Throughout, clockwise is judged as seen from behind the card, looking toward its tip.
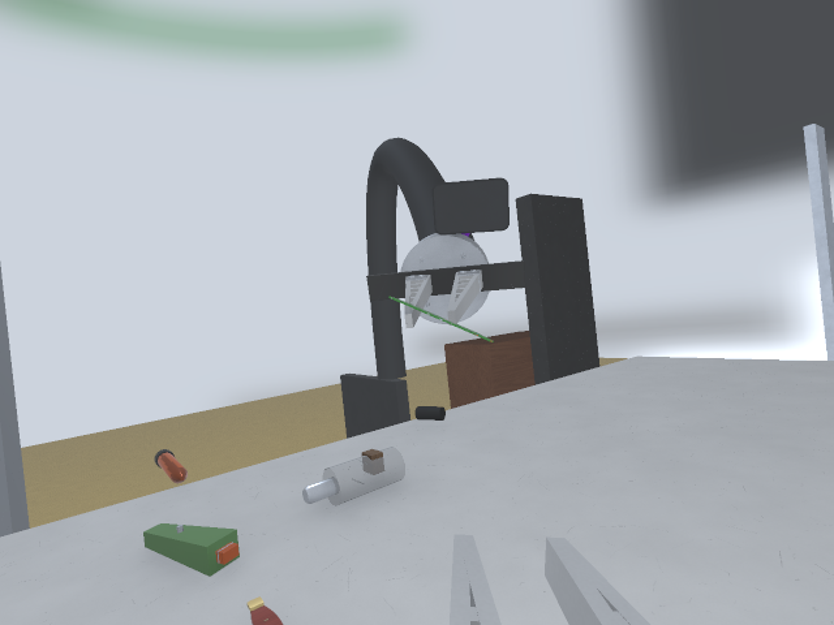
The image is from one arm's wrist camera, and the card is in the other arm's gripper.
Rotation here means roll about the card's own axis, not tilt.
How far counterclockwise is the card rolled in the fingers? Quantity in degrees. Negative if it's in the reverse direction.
28

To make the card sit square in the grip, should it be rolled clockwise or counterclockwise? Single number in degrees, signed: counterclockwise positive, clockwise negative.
-28
